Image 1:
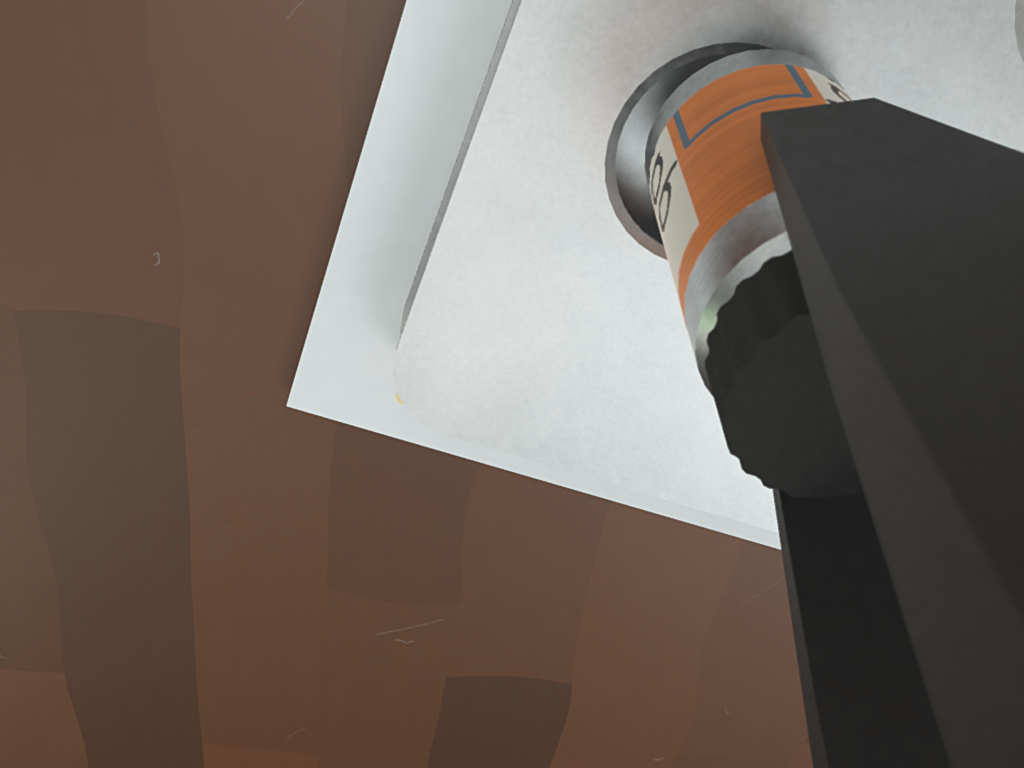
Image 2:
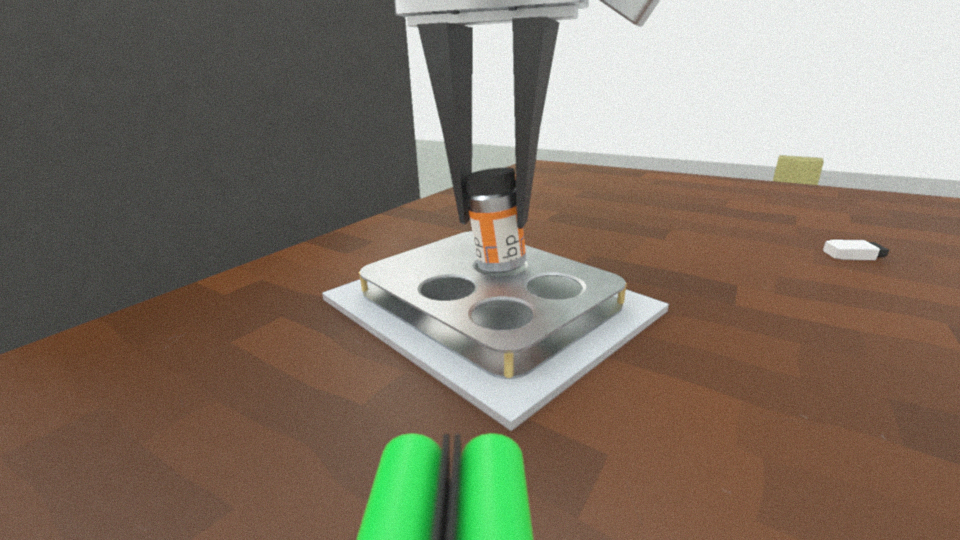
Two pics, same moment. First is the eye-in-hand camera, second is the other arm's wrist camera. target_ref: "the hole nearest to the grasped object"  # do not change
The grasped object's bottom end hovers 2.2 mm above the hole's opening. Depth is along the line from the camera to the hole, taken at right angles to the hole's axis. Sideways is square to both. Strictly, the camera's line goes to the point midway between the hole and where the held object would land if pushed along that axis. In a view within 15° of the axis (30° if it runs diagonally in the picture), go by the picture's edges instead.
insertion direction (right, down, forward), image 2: [0.03, 0.91, 0.41]
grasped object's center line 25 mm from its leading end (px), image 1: (780,220)
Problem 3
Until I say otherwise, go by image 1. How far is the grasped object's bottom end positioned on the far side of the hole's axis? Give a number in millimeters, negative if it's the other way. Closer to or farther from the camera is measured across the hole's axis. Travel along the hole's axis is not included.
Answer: -1
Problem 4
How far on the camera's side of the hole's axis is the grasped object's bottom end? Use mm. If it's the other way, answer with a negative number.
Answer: 1
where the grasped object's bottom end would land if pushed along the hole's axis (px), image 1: (743,142)
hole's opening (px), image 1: (720,162)
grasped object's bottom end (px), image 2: (502,264)
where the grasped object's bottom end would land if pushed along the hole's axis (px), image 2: (502,267)
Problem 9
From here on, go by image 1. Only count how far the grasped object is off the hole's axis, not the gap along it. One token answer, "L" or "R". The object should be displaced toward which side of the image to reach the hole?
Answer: L
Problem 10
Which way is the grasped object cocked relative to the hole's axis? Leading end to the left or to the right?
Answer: right
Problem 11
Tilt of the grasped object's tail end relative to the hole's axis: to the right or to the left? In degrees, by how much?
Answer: left, 4 degrees
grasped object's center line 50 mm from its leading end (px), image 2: (493,197)
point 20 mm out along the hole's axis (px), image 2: (499,239)
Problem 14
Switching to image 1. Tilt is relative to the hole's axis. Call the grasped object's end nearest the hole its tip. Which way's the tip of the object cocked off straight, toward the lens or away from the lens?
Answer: Toward
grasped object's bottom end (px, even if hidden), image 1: (745,146)
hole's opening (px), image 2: (500,264)
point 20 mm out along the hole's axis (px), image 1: (744,205)
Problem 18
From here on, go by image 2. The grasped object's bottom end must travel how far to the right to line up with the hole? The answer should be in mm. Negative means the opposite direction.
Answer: -2
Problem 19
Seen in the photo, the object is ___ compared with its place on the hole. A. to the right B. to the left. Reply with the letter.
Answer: A
